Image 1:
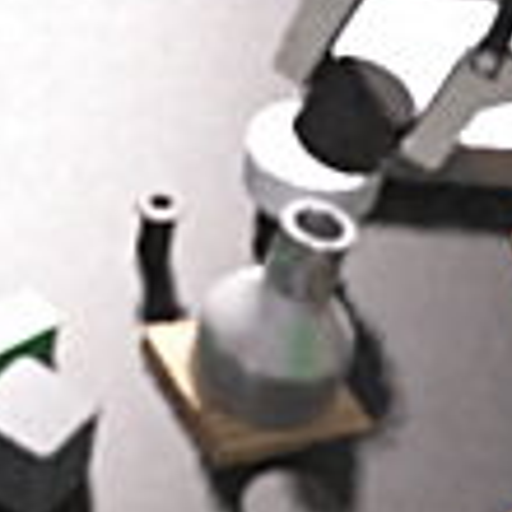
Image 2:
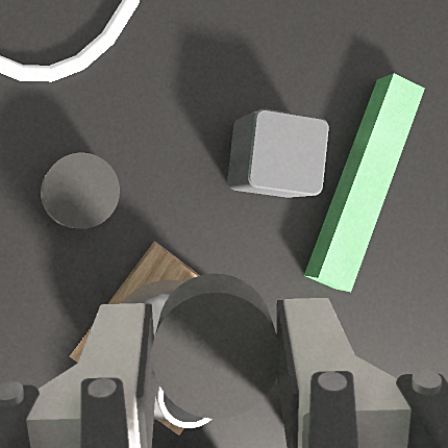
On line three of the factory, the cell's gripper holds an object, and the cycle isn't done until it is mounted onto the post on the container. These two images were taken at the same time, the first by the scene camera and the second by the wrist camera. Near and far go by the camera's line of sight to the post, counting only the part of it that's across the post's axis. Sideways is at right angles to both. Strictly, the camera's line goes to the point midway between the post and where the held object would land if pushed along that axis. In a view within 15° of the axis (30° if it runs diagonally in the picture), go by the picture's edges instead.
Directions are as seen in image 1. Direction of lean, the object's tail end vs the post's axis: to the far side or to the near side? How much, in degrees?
near side, 1°
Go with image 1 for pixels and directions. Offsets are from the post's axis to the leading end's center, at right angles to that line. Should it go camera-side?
No.
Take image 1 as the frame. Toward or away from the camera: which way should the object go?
Away from the camera
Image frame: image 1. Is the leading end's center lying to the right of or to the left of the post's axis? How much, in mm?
left, 3.8 mm
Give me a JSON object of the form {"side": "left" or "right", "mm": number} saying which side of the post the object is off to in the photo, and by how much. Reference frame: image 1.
{"side": "left", "mm": 3.8}
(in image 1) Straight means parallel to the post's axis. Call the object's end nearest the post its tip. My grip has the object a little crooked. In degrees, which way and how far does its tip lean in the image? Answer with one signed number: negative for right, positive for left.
10°
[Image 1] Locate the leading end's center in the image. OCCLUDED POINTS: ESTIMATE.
(335, 143)
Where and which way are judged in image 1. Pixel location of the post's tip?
(319, 224)
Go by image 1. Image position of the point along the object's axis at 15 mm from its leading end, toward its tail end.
(364, 98)
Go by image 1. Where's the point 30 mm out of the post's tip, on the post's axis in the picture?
(355, 135)
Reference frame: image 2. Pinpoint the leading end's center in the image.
(215, 329)
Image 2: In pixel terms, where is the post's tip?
(190, 395)
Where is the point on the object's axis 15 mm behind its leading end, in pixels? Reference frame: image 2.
(215, 350)
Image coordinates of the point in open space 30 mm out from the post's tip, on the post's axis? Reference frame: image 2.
(209, 438)
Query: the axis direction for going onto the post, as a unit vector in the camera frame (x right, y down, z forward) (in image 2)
[-0.15, -0.05, 0.99]
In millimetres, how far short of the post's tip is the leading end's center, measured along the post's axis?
45.7 mm
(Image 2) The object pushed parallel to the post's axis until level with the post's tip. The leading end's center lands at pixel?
(185, 287)
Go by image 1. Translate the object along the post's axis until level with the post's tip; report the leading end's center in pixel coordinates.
(279, 284)
